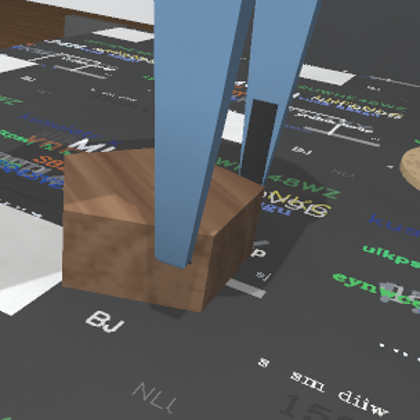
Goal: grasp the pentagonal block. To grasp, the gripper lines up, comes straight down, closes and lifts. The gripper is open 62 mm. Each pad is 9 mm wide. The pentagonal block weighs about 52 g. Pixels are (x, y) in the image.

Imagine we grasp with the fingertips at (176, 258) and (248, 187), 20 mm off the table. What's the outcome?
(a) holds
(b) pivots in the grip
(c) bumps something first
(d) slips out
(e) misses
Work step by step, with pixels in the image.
Way in: clear.
The fingers overlap it by 7 mm from their tips.
Width at the pads: 50 mm
Once gripped, the pads press on it about 20° from head-on.
Weight: about 52 g
Center of mass: (152, 218), 22 mm horizontally from the middle of where it's gripped
The pads can hold that.
Answer: a
